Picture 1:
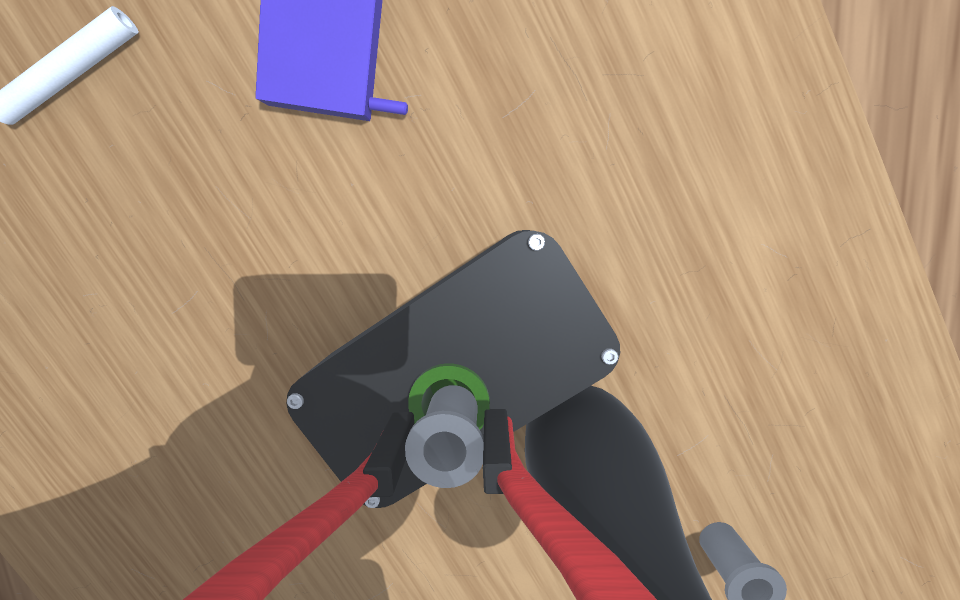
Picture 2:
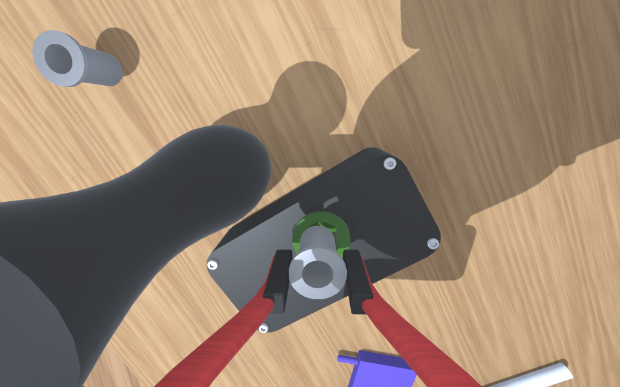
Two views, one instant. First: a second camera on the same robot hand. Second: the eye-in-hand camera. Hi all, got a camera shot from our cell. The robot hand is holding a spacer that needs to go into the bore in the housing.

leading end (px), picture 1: [453, 408]
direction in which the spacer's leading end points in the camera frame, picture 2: [0.03, -0.28, 0.96]
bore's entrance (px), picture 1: [448, 404]
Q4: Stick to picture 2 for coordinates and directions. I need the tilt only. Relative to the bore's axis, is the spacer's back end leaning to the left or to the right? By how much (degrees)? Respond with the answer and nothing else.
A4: 0°
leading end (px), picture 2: [317, 241]
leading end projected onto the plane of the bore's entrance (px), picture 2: [317, 239]
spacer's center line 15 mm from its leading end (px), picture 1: [449, 430]
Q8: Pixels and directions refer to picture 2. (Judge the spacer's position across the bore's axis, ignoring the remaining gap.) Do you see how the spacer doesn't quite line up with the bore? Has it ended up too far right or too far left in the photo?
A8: It's ended up too far left.
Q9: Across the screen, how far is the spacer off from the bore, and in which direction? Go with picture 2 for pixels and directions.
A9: 2 mm to the left
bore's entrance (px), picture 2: [321, 240]
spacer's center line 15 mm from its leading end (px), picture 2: [317, 258]
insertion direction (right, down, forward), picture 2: [0.03, -0.28, 0.96]
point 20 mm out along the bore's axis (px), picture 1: [441, 435]
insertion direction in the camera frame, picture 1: [0.03, -0.17, 0.98]
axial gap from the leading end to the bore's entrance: 0.002 m
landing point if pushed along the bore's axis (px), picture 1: [454, 405]
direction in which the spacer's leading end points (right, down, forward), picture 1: [0.03, -0.17, 0.98]
